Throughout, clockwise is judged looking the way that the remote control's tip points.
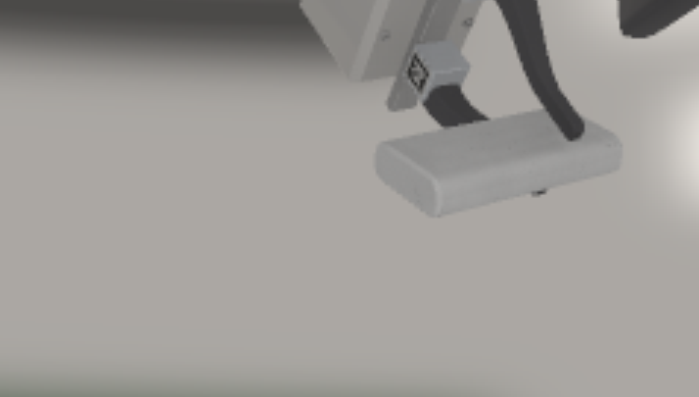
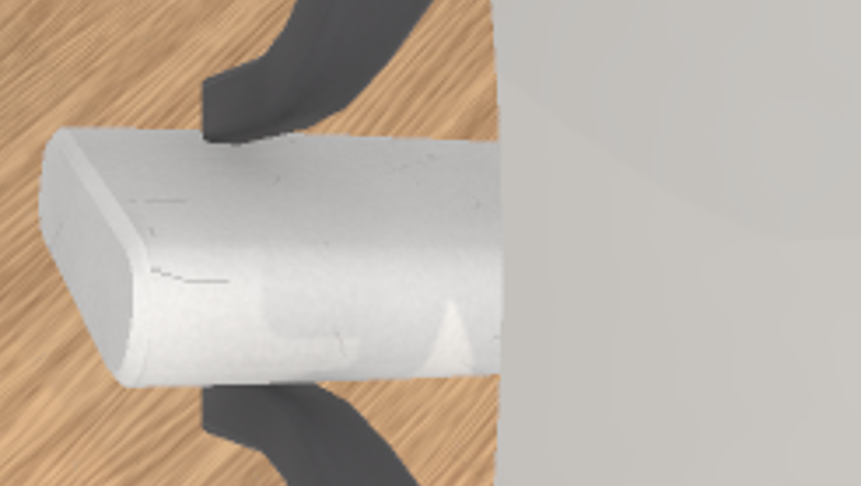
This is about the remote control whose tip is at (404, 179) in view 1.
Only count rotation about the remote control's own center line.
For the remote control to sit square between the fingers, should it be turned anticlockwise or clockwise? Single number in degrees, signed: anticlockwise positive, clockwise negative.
27

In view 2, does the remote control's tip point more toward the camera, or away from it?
Away
